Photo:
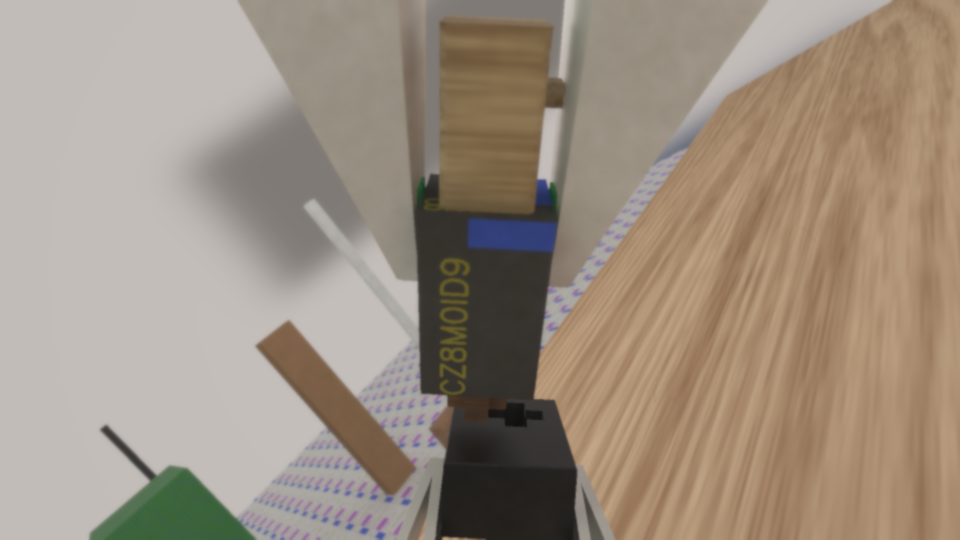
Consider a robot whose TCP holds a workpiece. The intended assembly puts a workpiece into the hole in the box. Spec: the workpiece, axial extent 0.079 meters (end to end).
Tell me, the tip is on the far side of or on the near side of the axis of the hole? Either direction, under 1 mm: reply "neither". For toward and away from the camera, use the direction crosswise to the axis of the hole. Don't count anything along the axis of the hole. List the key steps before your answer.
Tip at (476, 400), hole at (515, 414)
Gap along the axis ≈ 4.8 mm
Pushed straight in, it lands at (475, 419)
Its miss has a component of 8.3 px to the near side
Scale that way ≈ 1.82 px/mm
Offset = 8.3 / 1.82 = 4.6 mm
=> near side
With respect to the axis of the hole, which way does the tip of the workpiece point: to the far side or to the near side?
far side
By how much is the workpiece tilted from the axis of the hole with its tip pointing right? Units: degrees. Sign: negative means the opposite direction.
-1
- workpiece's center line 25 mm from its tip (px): (481, 311)
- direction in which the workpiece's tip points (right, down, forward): [-0.04, 0.86, 0.51]
